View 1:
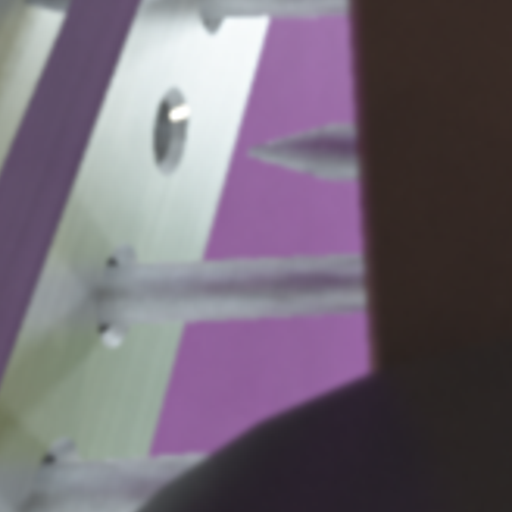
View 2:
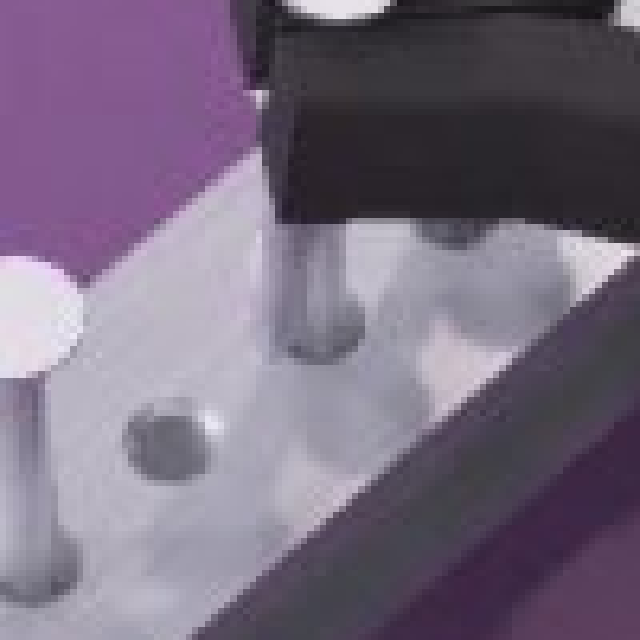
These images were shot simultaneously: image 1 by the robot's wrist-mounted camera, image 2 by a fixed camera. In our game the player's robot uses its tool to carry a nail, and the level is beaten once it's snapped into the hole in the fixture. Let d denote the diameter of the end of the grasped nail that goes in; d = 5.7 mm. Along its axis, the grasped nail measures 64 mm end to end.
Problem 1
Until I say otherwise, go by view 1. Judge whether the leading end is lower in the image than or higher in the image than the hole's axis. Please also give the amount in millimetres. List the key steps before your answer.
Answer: Leading end at (250, 151), hole at (171, 130)
Gap along the axis ≈ 11.5 mm
Pushed straight in, it lands at (137, 156)
Its miss has a component of 24.1 px toward the bottom of the picture
Scale that way ≈ 9.56 px/mm
Offset = 24.1 / 9.56 = 2.5 mm
So: 2.5 mm lower

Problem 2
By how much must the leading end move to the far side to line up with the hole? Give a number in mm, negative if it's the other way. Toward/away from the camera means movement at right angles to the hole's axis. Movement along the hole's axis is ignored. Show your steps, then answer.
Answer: View 1: leading end at (250, 151), hole at (171, 130)
View 2: leading end at (266, 370), hole at (174, 440)
Let g be the gap along the axis, d the offset away from view 1's camera, and s the offset downward in view 1
s ≈ 2.5 mm
In view 1 it looks 7.7 mm out along the axis: 0.93 g + 0.36 d = 7.7
In view 2 it looks 8.8 mm across the axis (right is positive): -0.97 d + 0.26 s = 8.8
Solving: g = 11.5 mm, d = -8.4 mm
So: 8.4
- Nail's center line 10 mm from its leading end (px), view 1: (343, 151)
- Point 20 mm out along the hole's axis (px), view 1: (353, 124)
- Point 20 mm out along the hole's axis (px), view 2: (170, 326)
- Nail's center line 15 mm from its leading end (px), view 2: (281, 281)
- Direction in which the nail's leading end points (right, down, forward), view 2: [-0.05, 0.63, 0.77]
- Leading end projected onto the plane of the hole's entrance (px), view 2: (266, 436)
